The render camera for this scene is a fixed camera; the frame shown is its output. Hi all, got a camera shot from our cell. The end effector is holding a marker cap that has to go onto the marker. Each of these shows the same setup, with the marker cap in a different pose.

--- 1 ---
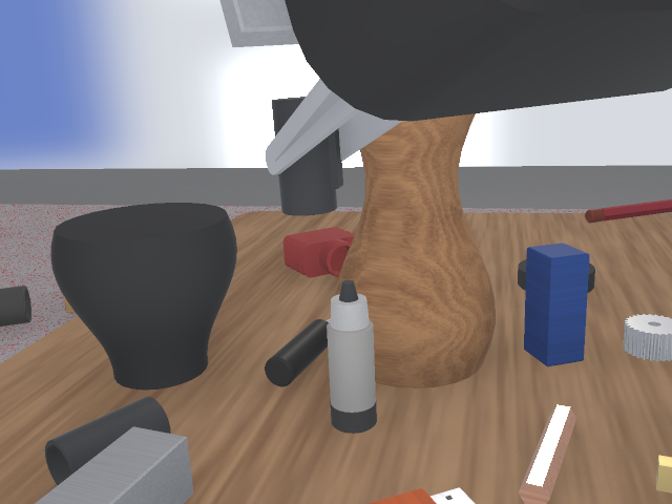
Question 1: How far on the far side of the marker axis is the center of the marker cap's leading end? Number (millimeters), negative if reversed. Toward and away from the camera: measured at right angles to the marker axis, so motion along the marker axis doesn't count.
-11
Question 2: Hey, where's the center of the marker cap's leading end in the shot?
(309, 210)
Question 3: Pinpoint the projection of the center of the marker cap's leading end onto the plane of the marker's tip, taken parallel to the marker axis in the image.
(314, 293)

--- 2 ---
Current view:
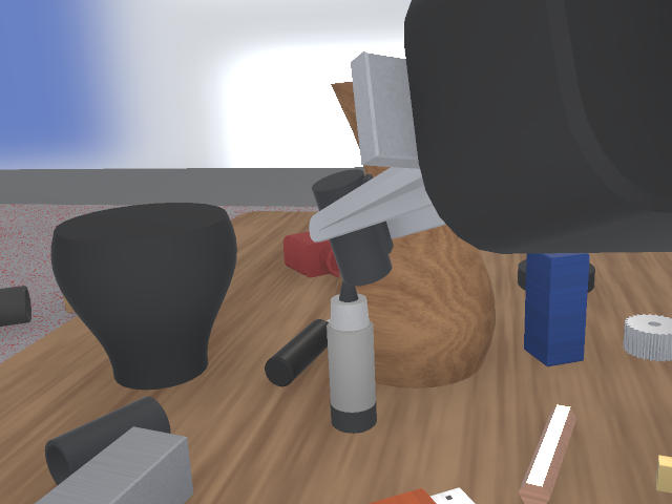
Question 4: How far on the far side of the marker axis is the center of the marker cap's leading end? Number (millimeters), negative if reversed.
1
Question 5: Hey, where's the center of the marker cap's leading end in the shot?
(367, 273)
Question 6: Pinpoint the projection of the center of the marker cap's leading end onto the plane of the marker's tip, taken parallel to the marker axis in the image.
(367, 280)

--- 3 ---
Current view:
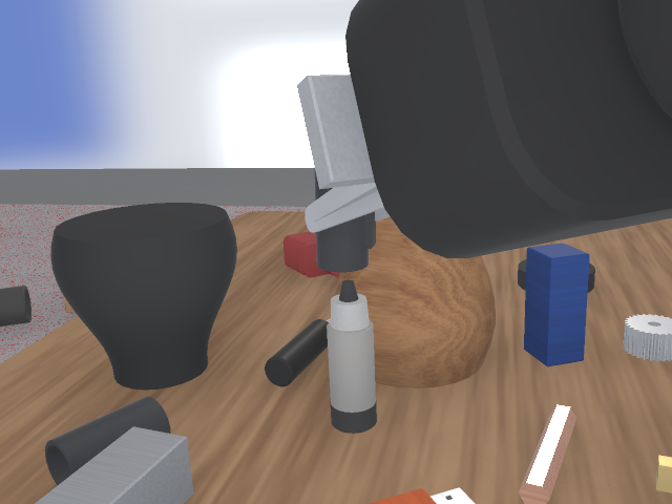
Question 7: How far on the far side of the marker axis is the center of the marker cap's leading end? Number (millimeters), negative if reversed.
1
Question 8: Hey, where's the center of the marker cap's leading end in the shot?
(342, 264)
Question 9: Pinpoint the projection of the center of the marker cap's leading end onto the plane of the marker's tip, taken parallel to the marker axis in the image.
(343, 281)

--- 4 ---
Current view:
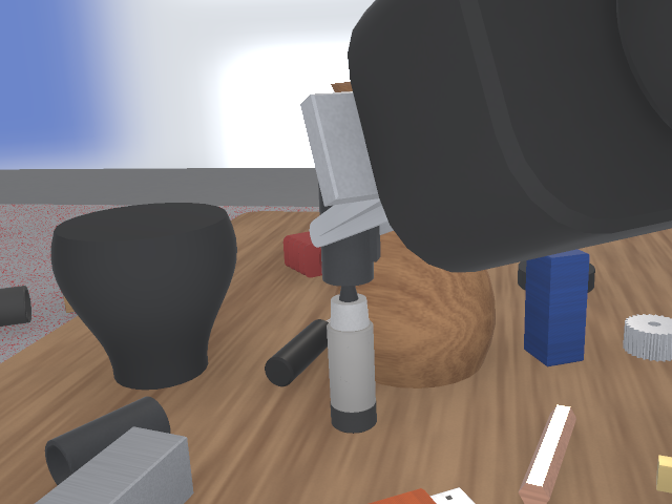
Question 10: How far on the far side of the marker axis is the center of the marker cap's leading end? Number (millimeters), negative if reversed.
0
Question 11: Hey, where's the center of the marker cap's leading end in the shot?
(348, 278)
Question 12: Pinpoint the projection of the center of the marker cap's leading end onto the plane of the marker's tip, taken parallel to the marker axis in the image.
(348, 282)

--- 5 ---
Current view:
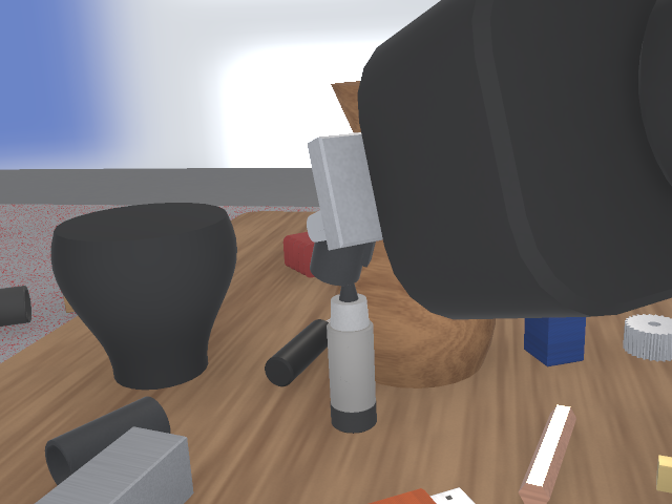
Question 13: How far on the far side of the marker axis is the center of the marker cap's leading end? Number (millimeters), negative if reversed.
3
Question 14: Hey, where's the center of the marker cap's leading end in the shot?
(334, 272)
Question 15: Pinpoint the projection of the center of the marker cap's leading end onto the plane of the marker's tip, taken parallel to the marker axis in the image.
(335, 280)

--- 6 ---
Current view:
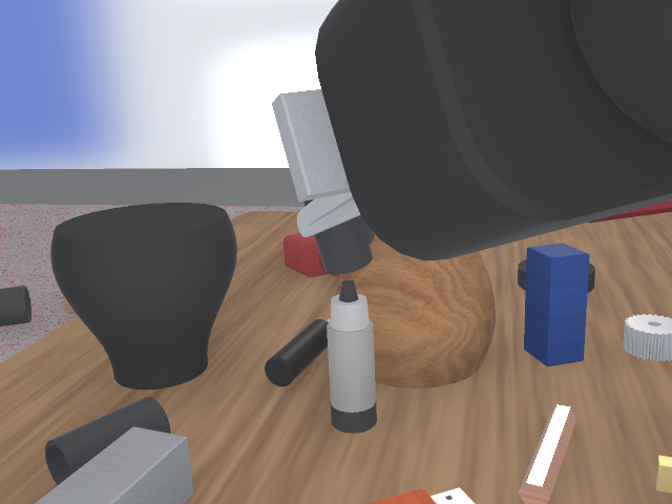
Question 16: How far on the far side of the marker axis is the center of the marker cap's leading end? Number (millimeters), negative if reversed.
8
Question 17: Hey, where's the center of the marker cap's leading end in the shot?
(348, 262)
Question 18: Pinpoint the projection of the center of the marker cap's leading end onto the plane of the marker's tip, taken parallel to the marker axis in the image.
(349, 275)

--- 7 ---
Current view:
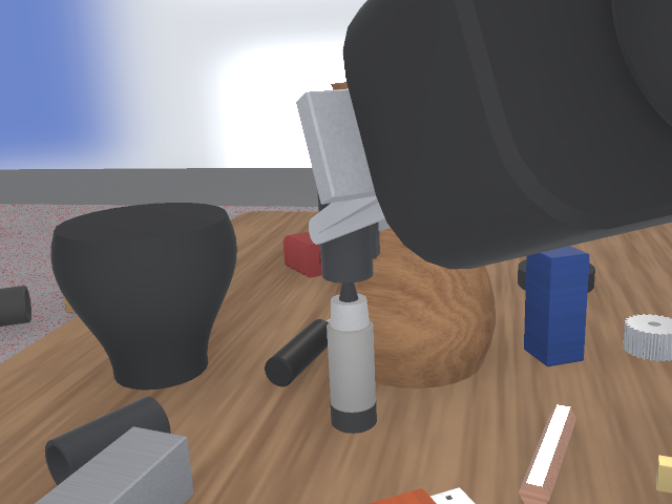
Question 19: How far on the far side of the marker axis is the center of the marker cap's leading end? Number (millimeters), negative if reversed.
0
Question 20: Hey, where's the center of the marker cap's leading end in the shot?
(347, 275)
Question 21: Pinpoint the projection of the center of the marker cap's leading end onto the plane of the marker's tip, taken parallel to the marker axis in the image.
(348, 281)

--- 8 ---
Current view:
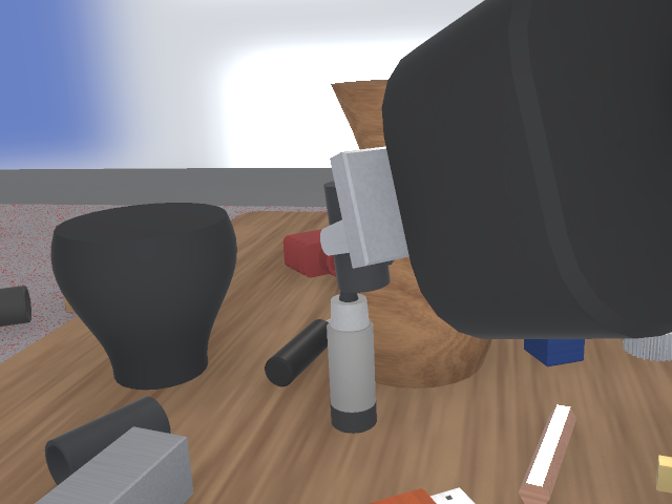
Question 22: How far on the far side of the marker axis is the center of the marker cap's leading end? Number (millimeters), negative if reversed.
-7
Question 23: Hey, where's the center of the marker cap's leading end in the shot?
(364, 284)
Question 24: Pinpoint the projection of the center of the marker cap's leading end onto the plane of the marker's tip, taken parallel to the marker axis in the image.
(364, 287)
